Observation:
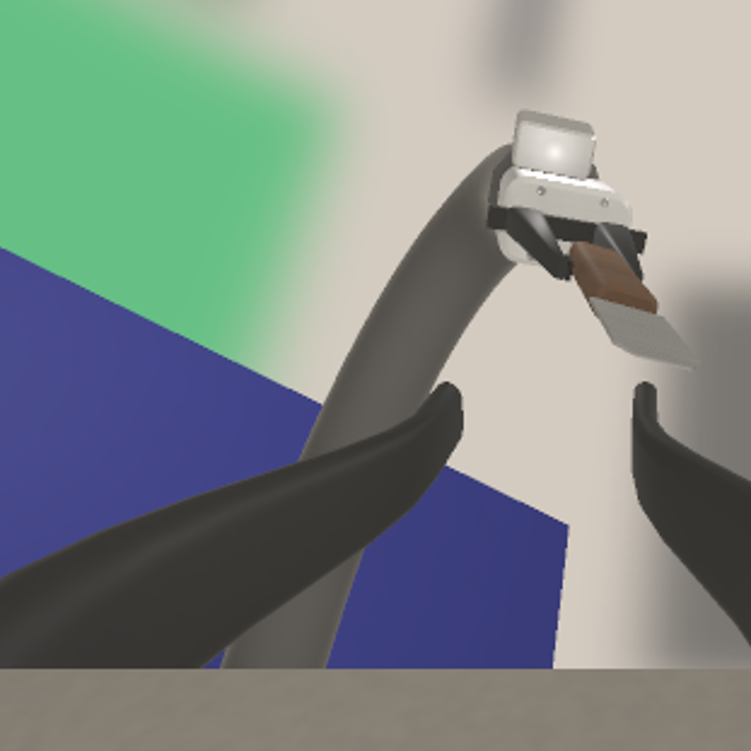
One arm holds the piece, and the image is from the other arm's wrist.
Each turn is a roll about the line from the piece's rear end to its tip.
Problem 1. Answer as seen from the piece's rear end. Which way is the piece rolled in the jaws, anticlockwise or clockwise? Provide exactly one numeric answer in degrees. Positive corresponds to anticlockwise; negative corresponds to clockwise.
+7
